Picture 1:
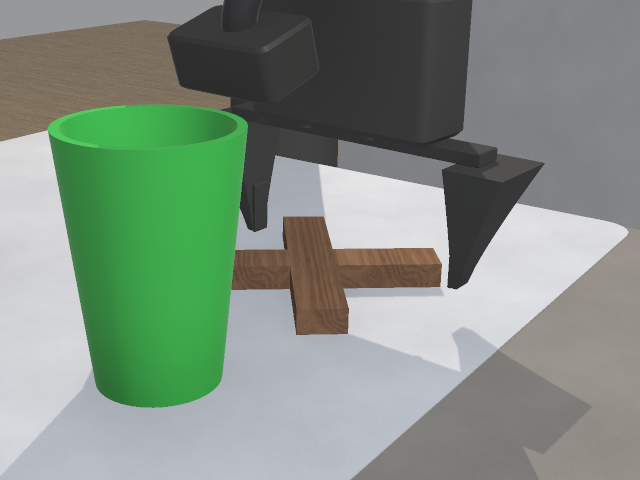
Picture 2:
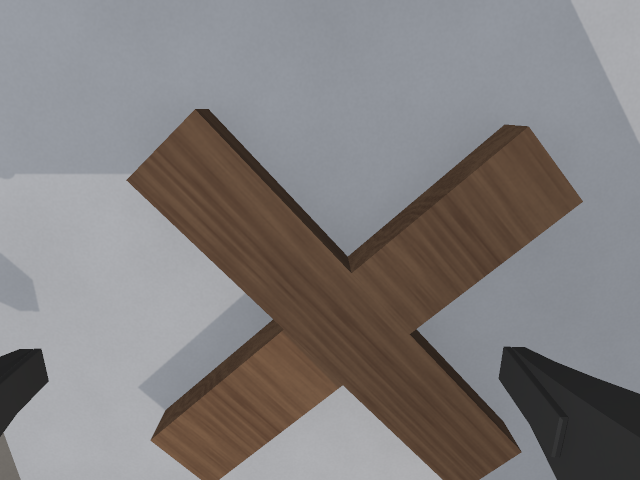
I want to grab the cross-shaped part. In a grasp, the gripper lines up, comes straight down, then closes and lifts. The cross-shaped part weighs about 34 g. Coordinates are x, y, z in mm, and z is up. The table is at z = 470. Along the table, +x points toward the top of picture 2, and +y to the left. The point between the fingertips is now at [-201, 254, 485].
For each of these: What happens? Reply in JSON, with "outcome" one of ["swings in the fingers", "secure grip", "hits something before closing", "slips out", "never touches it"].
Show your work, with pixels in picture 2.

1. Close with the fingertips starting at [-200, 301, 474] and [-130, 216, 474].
Open fingertips: [101, 338] and [440, 53]
Their height above the table: 4 mm
Way in: clear.
The fingers overlap it by 8 mm from their tips.
Width at the pads: 21 mm
Once gripped, the pads press on it head-on.
Weight: about 34 g
Center of mass: [345, 320], 37 mm horizontally from the middle of where it's gripped
The pads can hold that.
Answer: {"outcome": "secure grip"}
